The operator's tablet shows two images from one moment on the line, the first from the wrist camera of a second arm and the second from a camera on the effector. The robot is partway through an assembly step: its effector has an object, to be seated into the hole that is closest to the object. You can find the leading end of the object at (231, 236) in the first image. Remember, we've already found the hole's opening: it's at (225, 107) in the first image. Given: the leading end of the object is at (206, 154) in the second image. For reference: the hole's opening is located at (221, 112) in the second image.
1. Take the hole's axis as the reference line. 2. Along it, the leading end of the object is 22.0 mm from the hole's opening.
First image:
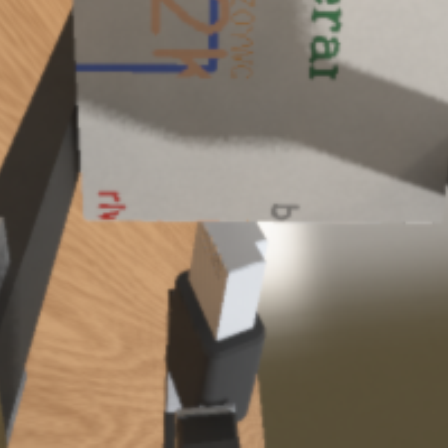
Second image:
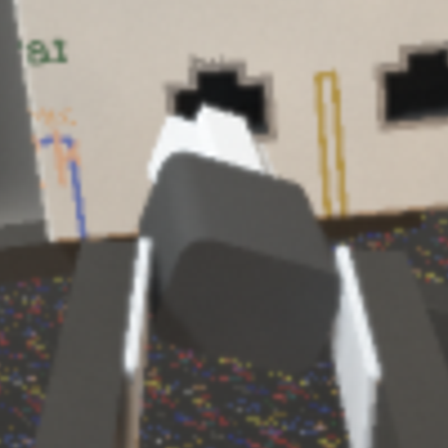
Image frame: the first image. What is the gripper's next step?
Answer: Swing the object's back end 7° right and 6° towards the camera, pivoting on its tip. Twist it 26° counterclockwise, as seen from its back end. Move the object 1.3 mm left and 1.8 mm away from the camera. Then guide it straight in.
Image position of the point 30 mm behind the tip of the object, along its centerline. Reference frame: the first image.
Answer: (208, 363)
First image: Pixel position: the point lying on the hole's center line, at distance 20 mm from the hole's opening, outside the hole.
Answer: (223, 217)
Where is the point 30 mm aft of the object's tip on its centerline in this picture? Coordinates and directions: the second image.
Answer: (242, 282)
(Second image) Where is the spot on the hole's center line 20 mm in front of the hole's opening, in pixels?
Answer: (222, 158)
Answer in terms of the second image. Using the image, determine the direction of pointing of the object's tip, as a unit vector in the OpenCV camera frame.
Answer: [-0.13, -0.41, 0.90]
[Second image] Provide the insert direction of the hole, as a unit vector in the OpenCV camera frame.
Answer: [-0.01, -0.32, 0.95]
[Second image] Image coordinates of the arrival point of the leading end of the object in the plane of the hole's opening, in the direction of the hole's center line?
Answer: (206, 104)
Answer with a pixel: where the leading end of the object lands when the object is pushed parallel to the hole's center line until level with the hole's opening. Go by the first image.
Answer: (233, 114)
